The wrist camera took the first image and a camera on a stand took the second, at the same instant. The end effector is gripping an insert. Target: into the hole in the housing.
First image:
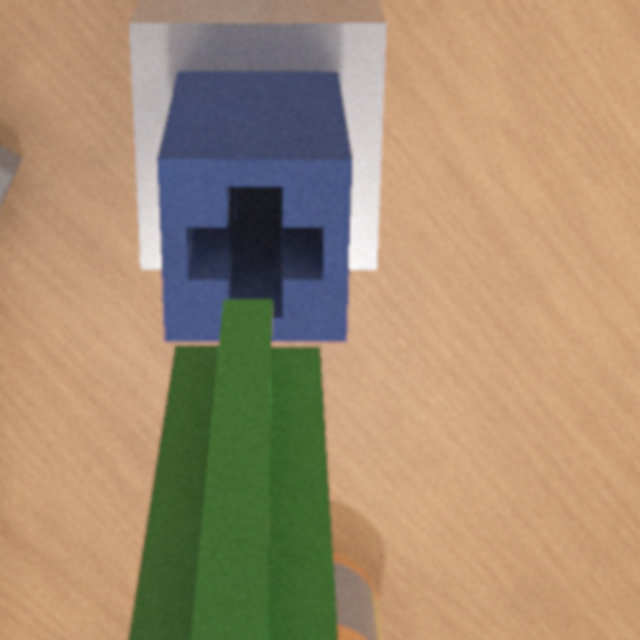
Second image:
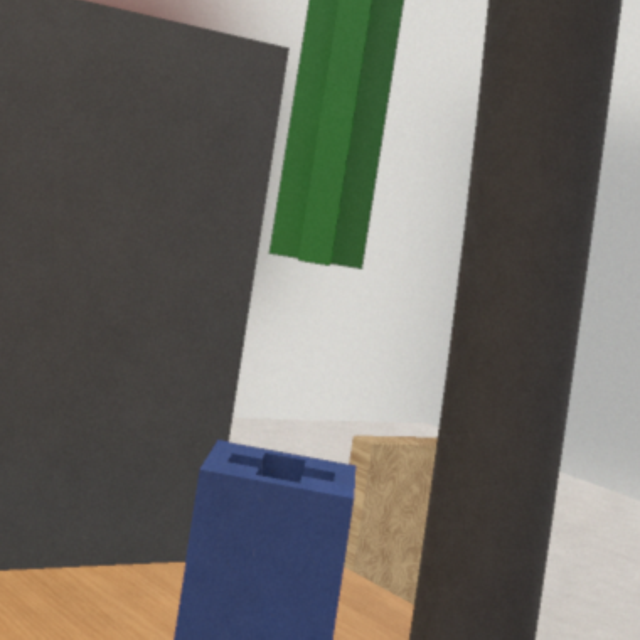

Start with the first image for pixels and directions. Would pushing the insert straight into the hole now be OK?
Yes. It's lined up and straight, so slide it straight in.
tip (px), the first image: (247, 367)
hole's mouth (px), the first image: (255, 254)
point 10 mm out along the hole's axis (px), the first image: (254, 279)
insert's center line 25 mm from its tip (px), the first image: (243, 464)
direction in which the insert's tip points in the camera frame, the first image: [0.01, -0.52, 0.85]
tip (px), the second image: (315, 261)
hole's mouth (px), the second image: (281, 467)
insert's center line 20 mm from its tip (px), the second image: (332, 155)
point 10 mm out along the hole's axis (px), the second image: (289, 414)
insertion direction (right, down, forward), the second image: [-0.15, 0.99, -0.03]
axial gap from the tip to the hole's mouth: 39 mm
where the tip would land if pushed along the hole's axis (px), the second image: (284, 467)
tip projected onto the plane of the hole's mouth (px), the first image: (251, 255)
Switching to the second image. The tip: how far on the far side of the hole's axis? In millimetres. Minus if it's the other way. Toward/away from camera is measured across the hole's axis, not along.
0
